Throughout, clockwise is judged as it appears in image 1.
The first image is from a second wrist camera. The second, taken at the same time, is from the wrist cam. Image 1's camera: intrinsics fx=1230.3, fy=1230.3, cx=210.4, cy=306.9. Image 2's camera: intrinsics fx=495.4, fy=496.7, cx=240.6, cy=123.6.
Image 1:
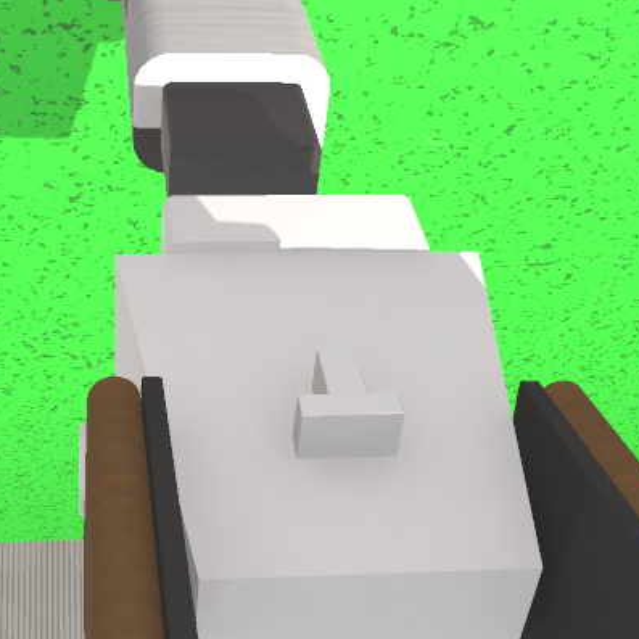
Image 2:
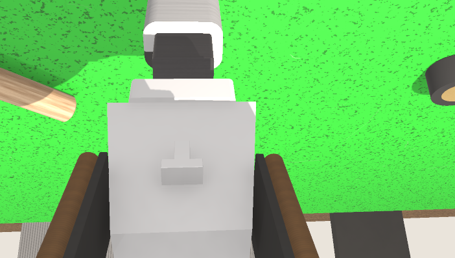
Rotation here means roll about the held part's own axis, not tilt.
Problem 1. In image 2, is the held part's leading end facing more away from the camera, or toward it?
Away
